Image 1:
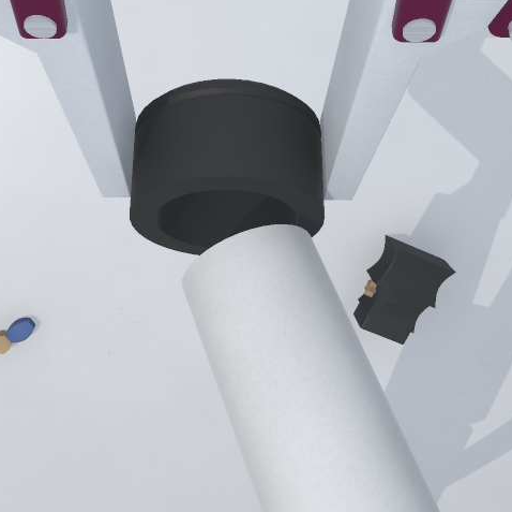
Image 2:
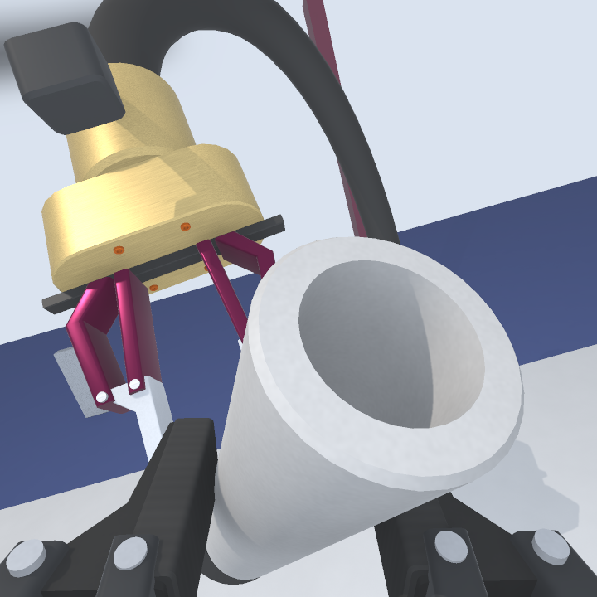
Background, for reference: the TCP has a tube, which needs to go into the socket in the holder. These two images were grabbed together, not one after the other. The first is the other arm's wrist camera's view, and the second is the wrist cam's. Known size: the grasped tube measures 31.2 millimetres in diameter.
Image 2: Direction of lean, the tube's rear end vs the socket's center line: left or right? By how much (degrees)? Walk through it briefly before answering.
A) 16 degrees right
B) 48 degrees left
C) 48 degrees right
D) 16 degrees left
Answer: Tip at (248, 526)
50 mm back along its center line: (271, 495)
If it were straight, that would be at (213, 550)
The difference has a component of 53.2 px right
At about 3.92 px/mm, that's 53.2 / 3.92 = 13.6 mm
Its rear end leans asin(13.6 / 50) = 16° that way, so its tip points left
Answer: A
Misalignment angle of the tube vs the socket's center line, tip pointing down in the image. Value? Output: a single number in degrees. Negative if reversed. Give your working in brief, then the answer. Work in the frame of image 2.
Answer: Tip at (248, 526)
50 mm back along its center line: (271, 495)
If it were straight, that would be at (213, 550)
The difference has a component of 54.1 px up in the image
At about 4.54 px/mm, that's 54.1 / 4.54 = 11.9 mm
Its rear end leans asin(11.9 / 50) = 14° that way, so its tip points down in the image
Answer: 14
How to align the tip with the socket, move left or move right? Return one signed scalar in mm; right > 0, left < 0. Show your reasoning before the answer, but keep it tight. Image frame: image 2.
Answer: Tip at (248, 526), socket at (236, 515)
Gap along the axis ≈ 8.5 mm
Pushed straight in, it lands at (252, 523)
Its miss has a component of 16.3 px right
Scale that way ≈ 2.6 px/mm
Offset = 16.3 / 2.6 = 6.3 mm
Answer: -6.3
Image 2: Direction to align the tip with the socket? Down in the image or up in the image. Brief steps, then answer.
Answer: Tip at (248, 526), socket at (236, 515)
Gap along the axis ≈ 8.5 mm
Pushed straight in, it lands at (252, 523)
Its miss has a component of 8.0 px down in the image
Scale that way ≈ 3.01 px/mm
Offset = 8.0 / 3.01 = 2.7 mm
Answer: up
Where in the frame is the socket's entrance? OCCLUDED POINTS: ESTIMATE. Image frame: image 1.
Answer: (226, 221)
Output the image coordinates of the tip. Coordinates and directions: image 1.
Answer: (247, 265)
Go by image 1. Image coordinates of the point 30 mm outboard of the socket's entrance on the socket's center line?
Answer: (225, 352)
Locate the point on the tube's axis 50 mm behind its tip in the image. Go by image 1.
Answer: (335, 479)
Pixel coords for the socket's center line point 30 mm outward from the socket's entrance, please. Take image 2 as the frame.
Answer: (217, 524)
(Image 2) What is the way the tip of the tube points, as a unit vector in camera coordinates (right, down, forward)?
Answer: [-0.22, 0.61, 0.76]
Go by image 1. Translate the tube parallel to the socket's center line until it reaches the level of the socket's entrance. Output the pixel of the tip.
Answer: (247, 230)
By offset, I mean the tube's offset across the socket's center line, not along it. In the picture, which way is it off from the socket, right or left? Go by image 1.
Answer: right
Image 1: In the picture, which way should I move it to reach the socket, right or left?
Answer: left
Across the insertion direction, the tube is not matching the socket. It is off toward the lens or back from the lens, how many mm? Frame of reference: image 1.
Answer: Back from the lens, 4.8 mm.
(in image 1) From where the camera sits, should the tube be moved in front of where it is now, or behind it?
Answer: in front
